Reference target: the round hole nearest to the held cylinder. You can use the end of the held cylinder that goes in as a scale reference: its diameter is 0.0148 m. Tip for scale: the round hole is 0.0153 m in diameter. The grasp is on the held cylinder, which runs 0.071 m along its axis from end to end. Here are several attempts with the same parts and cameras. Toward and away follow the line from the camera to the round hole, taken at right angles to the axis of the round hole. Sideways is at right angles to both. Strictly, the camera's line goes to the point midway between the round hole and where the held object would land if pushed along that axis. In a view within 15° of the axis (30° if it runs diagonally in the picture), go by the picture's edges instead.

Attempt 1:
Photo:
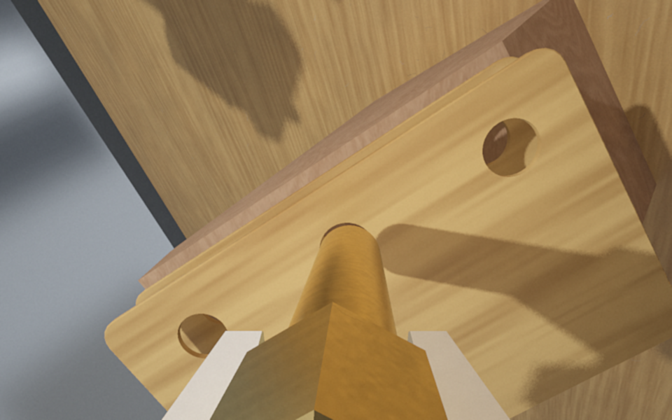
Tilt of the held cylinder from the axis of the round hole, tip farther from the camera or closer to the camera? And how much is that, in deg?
7° farther

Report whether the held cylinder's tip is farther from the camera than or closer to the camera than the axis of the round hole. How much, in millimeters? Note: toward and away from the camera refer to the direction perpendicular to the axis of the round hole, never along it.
3.9 mm closer

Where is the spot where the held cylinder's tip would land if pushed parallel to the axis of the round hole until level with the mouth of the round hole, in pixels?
(347, 235)

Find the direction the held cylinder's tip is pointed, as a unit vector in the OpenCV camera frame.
[0.06, -0.16, 0.99]

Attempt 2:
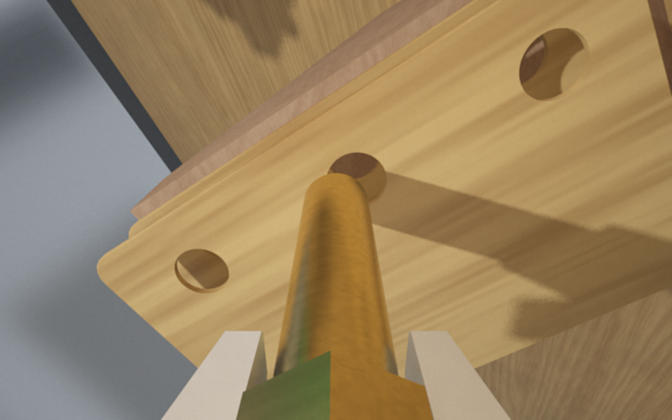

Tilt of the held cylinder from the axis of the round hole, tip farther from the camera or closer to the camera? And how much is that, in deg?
0°

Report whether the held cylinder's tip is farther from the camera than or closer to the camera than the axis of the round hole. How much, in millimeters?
0.9 mm farther

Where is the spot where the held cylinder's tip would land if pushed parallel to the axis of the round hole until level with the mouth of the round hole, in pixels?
(335, 186)

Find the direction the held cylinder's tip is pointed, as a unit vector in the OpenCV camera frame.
[0.00, -0.44, 0.90]

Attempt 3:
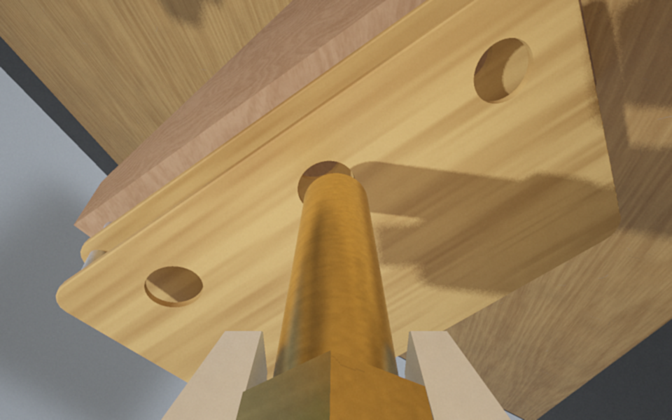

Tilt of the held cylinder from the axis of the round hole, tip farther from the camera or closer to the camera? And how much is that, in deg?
9° farther

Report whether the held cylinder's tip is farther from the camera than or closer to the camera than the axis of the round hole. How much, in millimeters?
2.4 mm closer

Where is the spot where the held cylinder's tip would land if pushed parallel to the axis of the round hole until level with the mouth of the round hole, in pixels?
(326, 179)

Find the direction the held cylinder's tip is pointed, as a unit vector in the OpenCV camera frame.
[0.00, -0.44, 0.90]

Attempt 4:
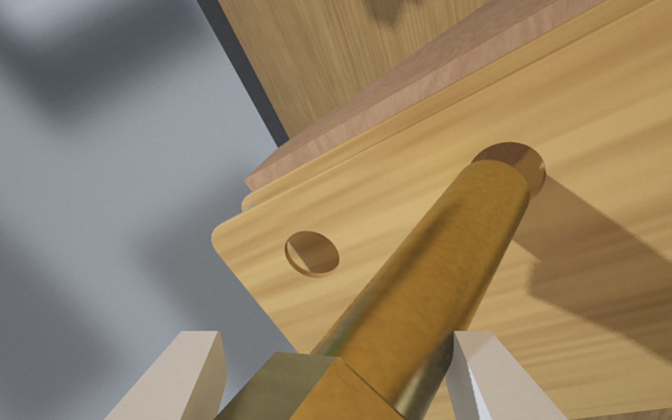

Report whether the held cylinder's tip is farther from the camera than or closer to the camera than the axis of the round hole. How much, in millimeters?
1.2 mm farther

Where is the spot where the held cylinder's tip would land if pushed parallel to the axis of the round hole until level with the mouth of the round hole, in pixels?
(489, 185)

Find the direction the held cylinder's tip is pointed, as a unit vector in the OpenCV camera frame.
[0.56, -0.49, 0.67]

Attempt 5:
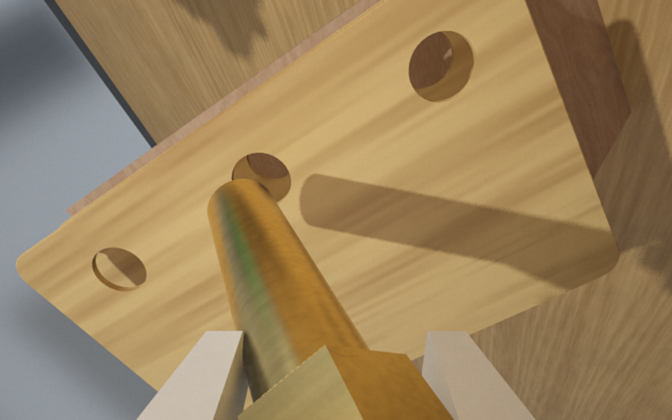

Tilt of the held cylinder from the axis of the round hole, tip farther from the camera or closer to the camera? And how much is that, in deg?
11° farther

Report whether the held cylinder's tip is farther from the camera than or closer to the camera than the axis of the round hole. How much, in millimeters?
1.6 mm farther

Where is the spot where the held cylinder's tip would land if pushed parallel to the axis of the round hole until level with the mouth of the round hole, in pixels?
(254, 184)

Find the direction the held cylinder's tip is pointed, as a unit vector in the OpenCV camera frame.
[-0.37, -0.41, 0.83]

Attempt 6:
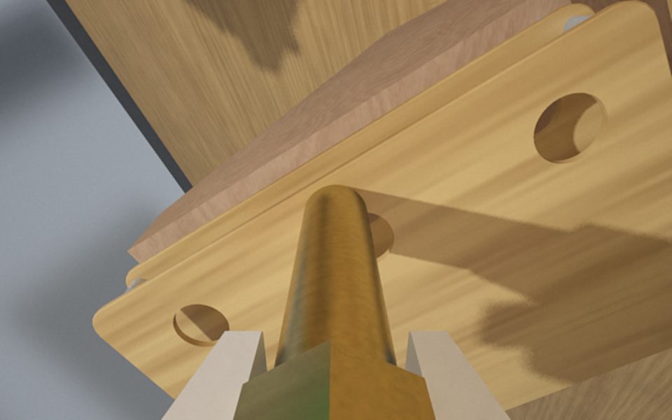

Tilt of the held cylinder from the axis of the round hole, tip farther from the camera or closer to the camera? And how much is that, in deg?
4° farther

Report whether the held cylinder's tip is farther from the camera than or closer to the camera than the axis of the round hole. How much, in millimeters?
7.7 mm closer

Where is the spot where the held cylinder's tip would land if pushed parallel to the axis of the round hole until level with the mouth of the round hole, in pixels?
(335, 213)

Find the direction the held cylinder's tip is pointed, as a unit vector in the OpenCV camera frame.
[0.00, -0.38, 0.92]
